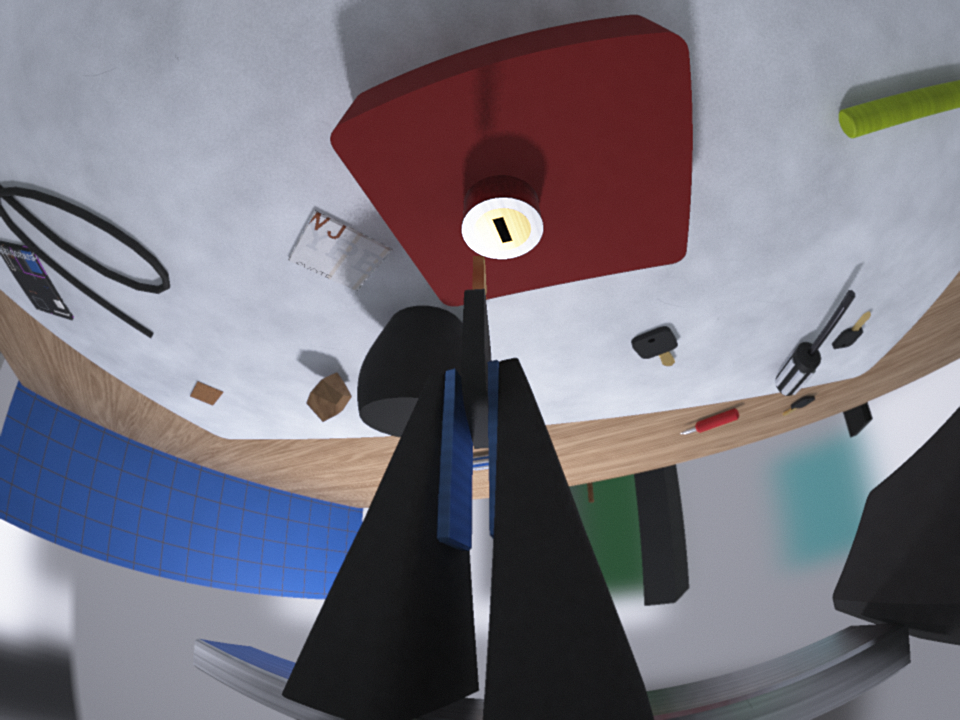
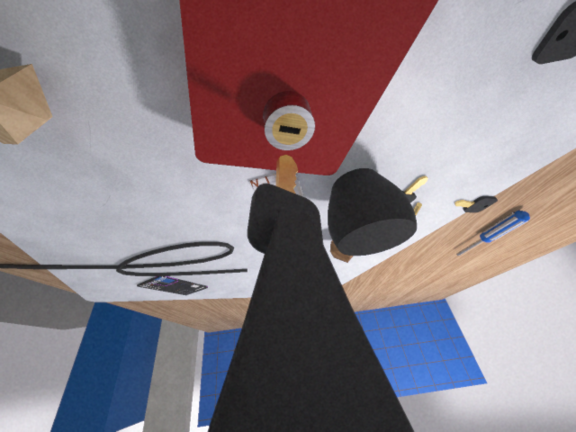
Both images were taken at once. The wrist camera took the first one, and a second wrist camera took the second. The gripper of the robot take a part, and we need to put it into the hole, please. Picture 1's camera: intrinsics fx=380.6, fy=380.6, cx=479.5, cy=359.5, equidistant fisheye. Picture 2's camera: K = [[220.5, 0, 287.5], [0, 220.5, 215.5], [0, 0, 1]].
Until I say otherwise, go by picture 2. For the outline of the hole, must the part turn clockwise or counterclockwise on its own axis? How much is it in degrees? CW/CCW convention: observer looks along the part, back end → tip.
15 degrees counterclockwise
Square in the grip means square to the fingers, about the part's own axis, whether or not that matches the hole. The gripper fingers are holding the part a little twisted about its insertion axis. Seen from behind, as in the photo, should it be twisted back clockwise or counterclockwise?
Counterclockwise
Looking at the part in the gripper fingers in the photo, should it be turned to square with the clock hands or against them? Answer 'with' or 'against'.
against
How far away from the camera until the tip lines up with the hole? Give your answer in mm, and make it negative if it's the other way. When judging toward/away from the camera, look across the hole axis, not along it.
-4.8
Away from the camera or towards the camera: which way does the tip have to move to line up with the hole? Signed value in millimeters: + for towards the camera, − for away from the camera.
4.8
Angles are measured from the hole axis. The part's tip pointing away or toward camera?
away
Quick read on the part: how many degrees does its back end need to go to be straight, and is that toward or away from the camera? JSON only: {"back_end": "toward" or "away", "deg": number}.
{"back_end": "away", "deg": 6}
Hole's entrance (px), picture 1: (502, 230)
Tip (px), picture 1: (479, 261)
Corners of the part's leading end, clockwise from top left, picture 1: (474, 258), (484, 257), (485, 265), (475, 266)
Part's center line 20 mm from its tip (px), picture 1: (479, 325)
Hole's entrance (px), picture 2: (289, 130)
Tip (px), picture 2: (287, 158)
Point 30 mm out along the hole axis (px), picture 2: (302, 189)
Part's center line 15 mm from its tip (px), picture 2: (287, 185)
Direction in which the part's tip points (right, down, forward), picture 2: [0.00, -0.78, 0.62]
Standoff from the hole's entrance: 9.7 mm
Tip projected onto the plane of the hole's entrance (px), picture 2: (284, 141)
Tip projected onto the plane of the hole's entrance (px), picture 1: (480, 233)
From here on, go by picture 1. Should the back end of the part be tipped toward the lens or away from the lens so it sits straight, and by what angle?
Away from the lens, 8°
